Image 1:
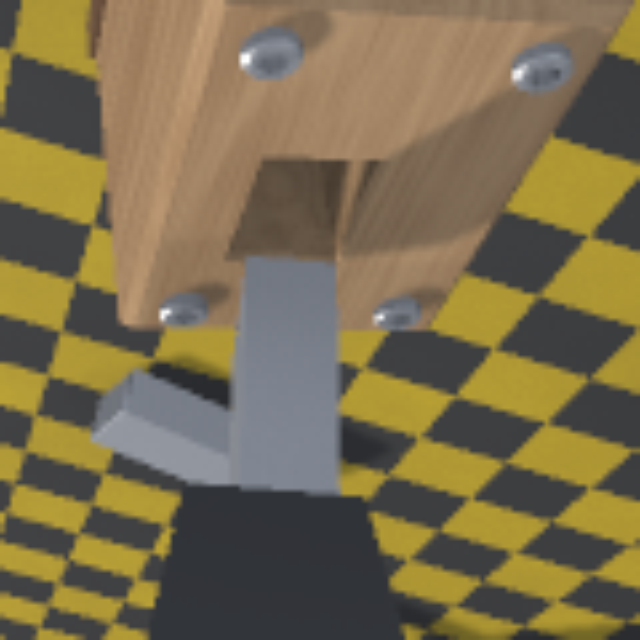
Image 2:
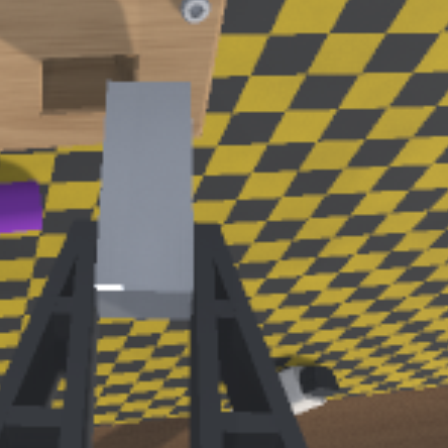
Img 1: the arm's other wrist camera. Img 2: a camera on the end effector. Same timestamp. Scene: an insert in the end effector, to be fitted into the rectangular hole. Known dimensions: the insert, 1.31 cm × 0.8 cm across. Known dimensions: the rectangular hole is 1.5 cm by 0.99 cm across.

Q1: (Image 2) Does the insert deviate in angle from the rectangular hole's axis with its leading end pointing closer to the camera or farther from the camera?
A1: Closer

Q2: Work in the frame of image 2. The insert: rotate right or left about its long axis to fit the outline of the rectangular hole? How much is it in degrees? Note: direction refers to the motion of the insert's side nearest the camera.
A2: Right, 6 degrees

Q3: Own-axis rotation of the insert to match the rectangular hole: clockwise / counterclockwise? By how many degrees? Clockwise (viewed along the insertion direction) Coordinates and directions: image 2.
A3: Clockwise, 6 degrees

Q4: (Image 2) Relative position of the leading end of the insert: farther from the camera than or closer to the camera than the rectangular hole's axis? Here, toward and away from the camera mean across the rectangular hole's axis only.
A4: Farther

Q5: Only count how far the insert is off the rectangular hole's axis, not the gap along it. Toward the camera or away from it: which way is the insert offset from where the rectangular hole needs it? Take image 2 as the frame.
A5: Away

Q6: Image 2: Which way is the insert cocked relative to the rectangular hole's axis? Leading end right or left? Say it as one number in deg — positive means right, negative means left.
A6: +15

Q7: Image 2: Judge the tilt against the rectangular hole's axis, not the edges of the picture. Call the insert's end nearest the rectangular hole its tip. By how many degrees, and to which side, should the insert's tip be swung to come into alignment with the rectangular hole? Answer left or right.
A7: 15 degrees, left
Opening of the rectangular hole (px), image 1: (303, 214)
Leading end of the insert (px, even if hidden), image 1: (283, 308)
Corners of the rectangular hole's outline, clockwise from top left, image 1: (267, 161), (380, 165), (334, 261), (231, 258)
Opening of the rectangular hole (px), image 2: (88, 85)
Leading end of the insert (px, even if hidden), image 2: (148, 97)
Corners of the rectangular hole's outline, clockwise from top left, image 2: (43, 61), (136, 57), (130, 107), (42, 112)
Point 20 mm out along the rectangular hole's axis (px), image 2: (112, 163)
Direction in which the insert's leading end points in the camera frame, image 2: [0.04, -0.81, 0.59]
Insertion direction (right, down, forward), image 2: [-0.20, -0.69, 0.69]
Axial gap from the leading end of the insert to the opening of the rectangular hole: 4.2 mm
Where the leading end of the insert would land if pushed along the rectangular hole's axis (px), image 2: (143, 83)
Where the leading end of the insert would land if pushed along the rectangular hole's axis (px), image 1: (278, 269)

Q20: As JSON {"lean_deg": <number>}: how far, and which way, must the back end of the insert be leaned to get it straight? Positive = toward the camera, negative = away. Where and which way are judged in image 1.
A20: {"lean_deg": -15}

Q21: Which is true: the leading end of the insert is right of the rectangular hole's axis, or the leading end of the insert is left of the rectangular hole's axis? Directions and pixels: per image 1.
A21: Left

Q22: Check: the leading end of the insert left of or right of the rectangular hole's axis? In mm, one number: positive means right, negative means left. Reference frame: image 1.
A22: -2.9
